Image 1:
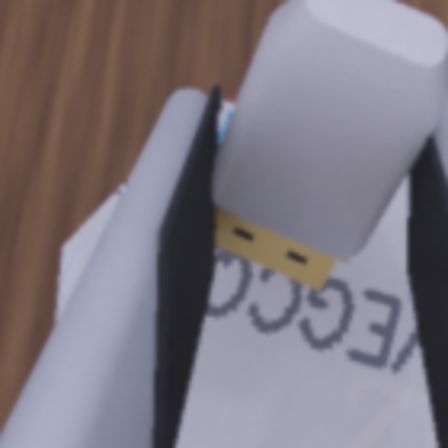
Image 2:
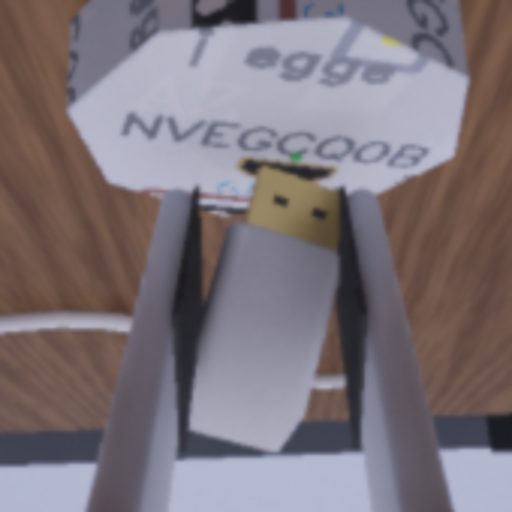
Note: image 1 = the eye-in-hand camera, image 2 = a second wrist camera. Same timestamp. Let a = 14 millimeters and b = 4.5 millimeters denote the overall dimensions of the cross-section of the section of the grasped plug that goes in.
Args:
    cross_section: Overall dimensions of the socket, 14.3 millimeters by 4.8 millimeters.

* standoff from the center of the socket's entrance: 4.4 mm
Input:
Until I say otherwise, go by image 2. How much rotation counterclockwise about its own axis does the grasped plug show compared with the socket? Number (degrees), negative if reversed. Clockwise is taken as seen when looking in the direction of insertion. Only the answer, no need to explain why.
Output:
-1
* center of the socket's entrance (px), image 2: (285, 170)
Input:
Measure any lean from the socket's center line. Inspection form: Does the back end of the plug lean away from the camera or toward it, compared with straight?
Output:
The back end leans 12° away from the camera.
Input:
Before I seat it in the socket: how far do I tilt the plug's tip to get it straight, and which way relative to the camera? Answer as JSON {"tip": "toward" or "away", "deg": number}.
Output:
{"tip": "away", "deg": 12}
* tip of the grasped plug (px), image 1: (267, 248)
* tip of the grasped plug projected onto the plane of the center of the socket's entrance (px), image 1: (269, 260)
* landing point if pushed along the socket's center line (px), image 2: (301, 156)
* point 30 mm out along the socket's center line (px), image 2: (294, 358)
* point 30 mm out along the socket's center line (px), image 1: (277, 108)
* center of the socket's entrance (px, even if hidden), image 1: (291, 215)
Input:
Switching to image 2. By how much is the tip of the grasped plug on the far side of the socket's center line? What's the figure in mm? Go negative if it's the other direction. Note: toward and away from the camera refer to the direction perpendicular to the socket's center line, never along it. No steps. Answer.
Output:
-4.7
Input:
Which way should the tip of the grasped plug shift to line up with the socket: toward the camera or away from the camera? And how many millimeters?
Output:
away, 4.7 mm
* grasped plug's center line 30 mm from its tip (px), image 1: (348, 81)
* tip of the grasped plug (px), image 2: (302, 182)
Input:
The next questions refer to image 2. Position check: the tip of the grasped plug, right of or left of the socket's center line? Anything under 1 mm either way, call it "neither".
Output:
right
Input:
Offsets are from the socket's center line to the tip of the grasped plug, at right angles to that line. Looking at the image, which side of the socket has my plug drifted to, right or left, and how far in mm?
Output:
Right, 2.5 mm
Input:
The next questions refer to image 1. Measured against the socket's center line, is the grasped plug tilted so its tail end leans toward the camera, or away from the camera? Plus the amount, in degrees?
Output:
away, 9°
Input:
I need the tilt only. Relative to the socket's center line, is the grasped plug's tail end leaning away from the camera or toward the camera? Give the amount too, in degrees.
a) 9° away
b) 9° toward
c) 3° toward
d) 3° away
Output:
a
